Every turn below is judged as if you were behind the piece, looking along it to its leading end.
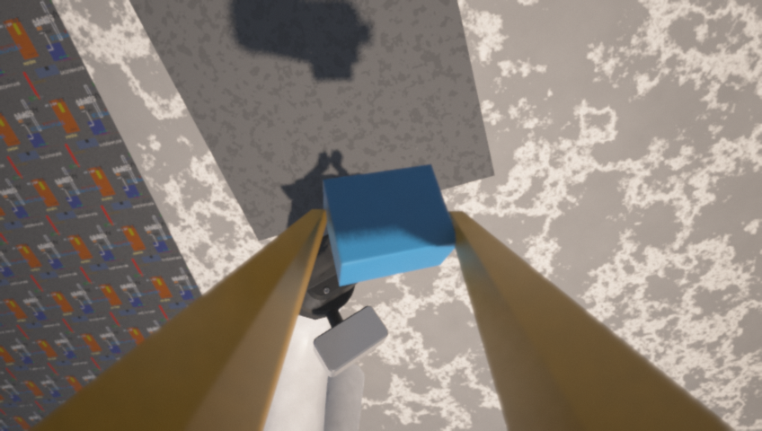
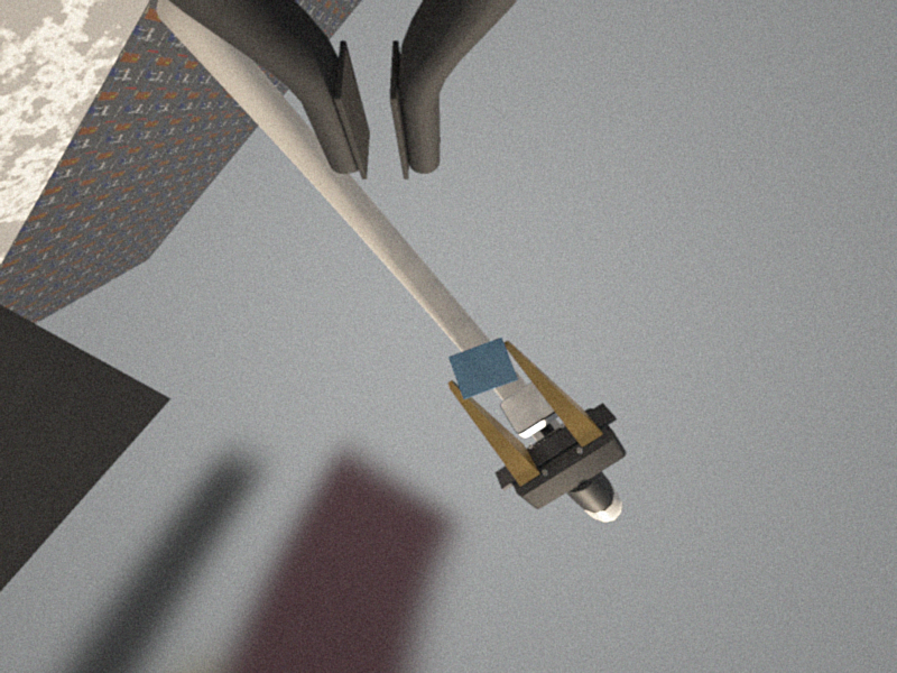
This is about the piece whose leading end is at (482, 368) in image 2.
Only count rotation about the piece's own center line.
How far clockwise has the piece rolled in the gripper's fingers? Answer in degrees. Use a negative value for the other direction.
-15
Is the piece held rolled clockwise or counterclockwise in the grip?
Counterclockwise
